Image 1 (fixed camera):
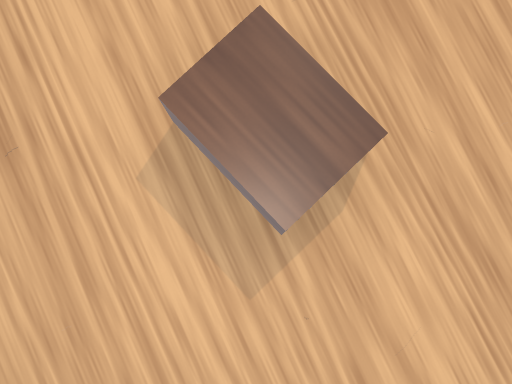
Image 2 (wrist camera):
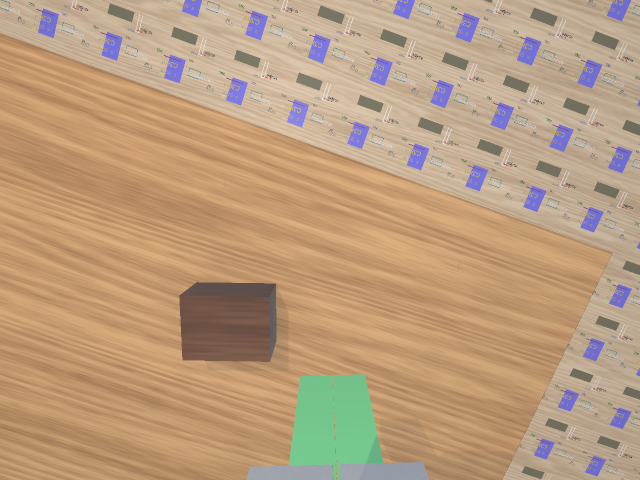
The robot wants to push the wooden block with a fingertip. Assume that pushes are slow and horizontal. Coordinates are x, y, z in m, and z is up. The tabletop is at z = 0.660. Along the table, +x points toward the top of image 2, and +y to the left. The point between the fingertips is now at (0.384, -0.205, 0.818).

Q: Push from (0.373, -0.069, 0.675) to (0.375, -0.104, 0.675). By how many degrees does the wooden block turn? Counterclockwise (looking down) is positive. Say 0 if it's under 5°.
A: -11
